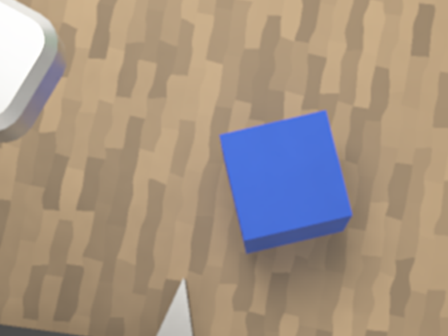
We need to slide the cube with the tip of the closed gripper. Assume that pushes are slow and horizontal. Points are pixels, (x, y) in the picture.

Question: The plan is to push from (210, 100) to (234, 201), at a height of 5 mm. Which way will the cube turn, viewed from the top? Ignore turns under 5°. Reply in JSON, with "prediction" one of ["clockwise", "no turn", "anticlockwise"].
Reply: {"prediction": "anticlockwise"}
